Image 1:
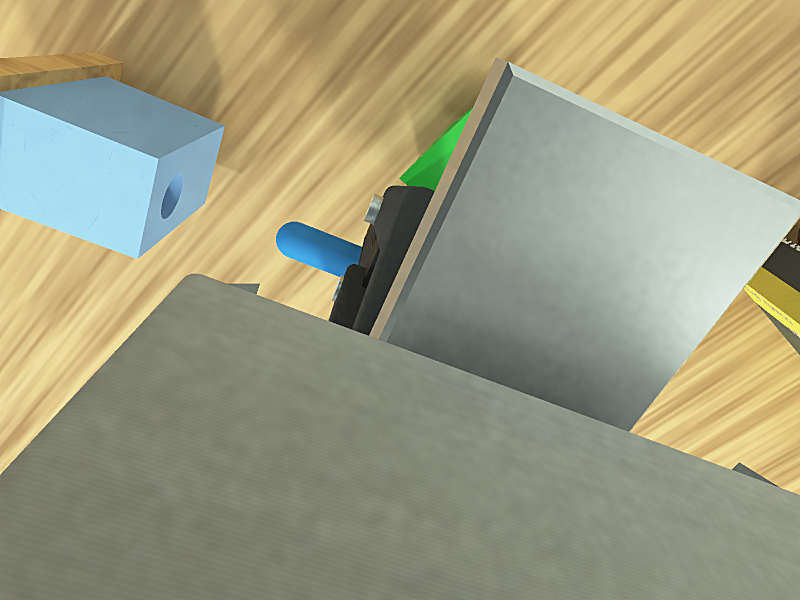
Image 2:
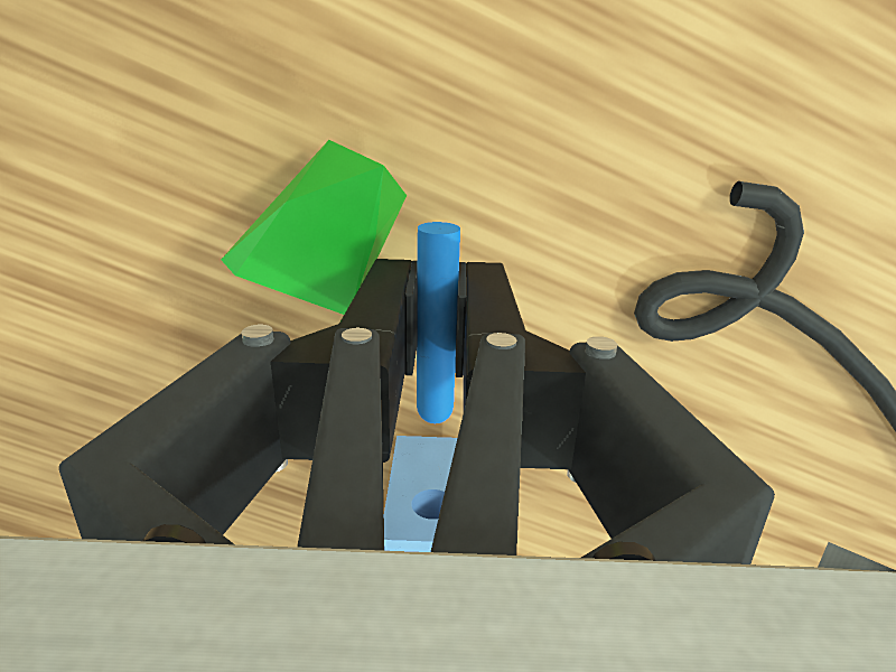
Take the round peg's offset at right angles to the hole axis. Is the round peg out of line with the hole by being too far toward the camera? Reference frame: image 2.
No

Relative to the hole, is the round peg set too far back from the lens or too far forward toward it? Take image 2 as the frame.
Too far back from the lens, 2 mm.

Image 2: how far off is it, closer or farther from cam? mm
farther, 2 mm
